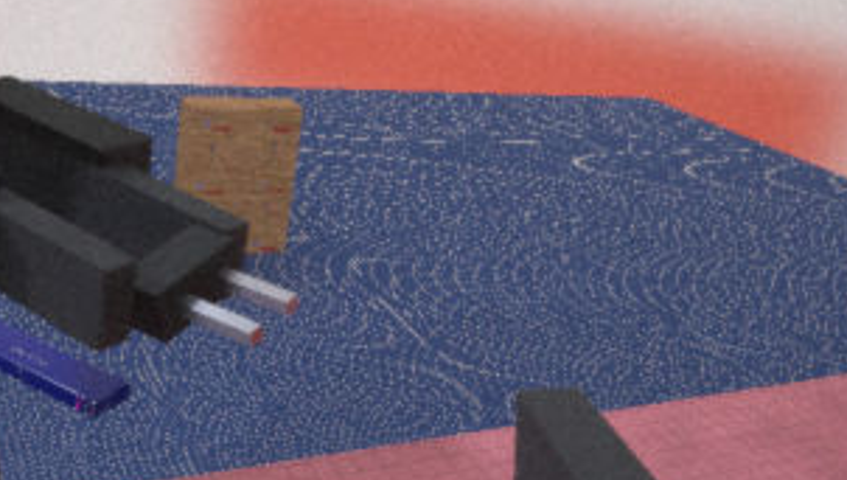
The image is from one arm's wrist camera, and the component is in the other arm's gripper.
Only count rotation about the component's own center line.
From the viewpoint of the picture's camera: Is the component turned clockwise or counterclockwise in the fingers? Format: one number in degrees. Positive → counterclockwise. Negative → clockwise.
+16

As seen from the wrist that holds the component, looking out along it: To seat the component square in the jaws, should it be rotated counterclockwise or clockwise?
Counterclockwise

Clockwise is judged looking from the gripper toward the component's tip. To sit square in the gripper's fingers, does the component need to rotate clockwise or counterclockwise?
Counterclockwise
